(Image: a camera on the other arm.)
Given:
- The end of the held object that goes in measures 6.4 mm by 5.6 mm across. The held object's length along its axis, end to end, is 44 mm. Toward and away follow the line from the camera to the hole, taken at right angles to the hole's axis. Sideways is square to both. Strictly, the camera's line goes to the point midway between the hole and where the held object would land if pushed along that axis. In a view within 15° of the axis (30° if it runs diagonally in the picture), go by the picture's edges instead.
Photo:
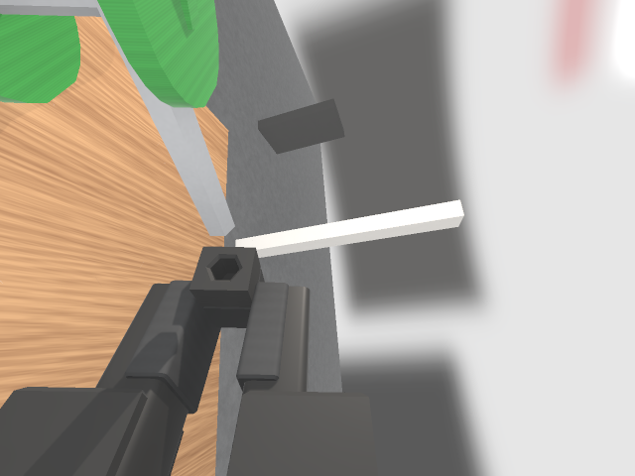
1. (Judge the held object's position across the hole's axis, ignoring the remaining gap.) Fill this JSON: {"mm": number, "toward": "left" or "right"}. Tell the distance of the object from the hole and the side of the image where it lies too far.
{"mm": 2.7, "toward": "right"}
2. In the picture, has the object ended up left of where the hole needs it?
No
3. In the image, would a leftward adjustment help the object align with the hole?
Yes
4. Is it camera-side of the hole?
No.
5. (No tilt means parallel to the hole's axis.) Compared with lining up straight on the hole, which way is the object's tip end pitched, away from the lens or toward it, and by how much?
Away from the lens, 1.7°
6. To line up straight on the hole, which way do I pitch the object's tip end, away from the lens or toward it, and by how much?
Toward the lens, 1.7°
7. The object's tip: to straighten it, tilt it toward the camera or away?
Toward, by 1.7°.
